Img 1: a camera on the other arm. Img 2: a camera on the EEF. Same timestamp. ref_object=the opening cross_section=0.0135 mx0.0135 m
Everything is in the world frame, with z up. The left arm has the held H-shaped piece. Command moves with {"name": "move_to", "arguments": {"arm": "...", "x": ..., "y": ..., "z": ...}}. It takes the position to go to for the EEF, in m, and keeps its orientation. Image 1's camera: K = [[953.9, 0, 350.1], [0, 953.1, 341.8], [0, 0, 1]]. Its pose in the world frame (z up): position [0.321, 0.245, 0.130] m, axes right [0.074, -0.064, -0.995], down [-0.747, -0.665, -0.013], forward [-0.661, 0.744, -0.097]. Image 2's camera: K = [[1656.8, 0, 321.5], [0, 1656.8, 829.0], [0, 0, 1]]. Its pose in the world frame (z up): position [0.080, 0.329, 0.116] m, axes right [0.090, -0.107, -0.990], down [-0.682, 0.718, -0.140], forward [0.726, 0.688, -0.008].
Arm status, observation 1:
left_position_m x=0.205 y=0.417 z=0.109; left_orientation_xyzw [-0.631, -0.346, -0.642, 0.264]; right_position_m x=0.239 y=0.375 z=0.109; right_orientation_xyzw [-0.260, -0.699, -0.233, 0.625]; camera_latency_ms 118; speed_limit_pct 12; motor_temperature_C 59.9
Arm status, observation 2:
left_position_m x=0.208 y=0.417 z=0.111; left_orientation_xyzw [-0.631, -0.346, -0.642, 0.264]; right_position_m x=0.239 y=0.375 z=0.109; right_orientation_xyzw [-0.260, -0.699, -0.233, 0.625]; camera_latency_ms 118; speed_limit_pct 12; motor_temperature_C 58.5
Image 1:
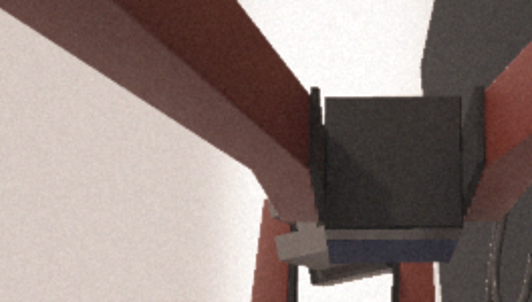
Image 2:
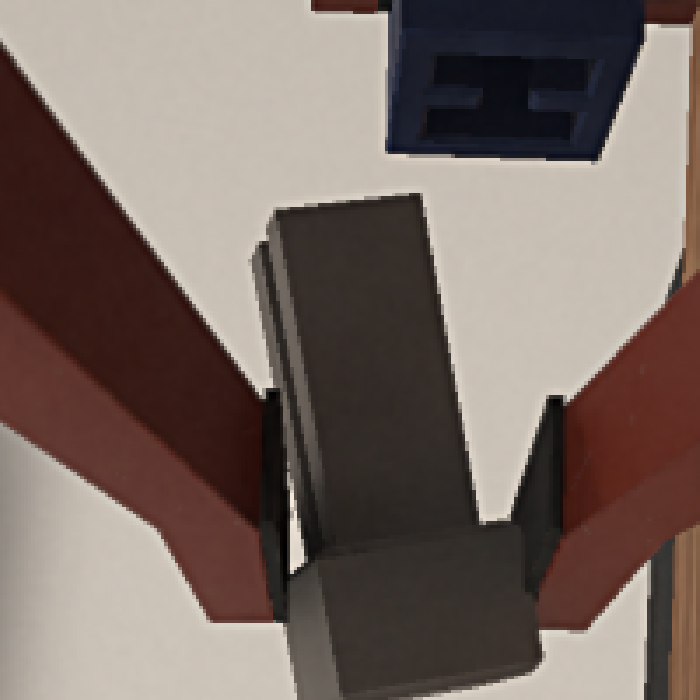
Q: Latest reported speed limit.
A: 12%
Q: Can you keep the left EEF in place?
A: {"name": "move_to", "arguments": {"arm": "left", "x": 0.208, "y": 0.417, "z": 0.111}}
